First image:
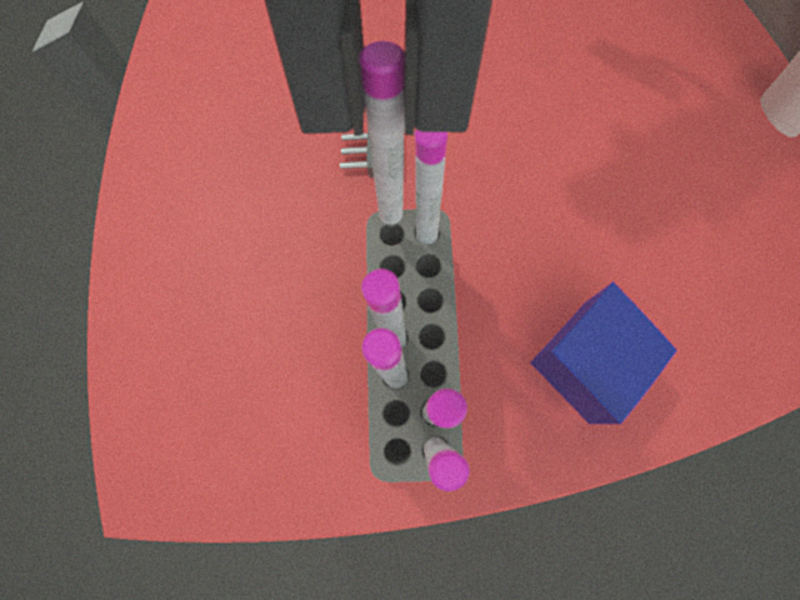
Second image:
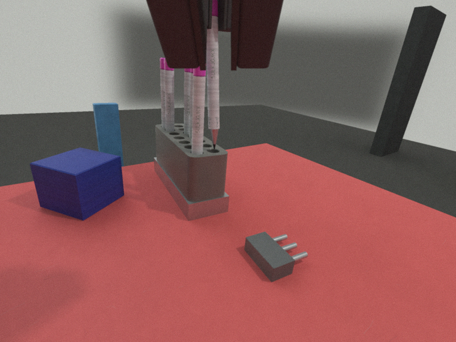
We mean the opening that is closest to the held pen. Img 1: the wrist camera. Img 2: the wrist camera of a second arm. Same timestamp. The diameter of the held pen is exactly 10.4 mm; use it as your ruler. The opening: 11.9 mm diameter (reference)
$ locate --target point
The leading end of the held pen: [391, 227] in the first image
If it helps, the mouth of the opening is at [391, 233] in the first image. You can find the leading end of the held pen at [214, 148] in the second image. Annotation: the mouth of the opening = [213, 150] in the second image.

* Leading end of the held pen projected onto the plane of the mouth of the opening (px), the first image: [391, 229]
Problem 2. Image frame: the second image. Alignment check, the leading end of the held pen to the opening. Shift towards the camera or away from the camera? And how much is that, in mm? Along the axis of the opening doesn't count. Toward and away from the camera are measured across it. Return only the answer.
Away, 1.8 mm
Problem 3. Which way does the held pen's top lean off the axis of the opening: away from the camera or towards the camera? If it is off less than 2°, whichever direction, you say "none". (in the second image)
Away
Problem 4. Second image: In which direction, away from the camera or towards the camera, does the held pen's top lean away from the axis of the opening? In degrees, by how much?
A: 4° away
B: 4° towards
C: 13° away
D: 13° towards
A
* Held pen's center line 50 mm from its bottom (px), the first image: [389, 184]
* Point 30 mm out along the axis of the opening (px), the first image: [388, 204]
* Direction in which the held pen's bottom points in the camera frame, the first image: [0.00, 0.17, 0.99]
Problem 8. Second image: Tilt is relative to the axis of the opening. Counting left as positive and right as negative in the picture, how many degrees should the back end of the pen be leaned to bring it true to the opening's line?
-4°
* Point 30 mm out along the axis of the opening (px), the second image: [215, 119]
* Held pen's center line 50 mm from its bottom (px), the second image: [213, 94]
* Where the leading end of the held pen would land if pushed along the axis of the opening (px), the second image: [214, 151]
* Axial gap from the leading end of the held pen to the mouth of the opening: 2.4 mm
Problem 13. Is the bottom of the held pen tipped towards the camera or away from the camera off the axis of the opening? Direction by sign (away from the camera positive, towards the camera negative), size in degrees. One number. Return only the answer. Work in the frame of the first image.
6
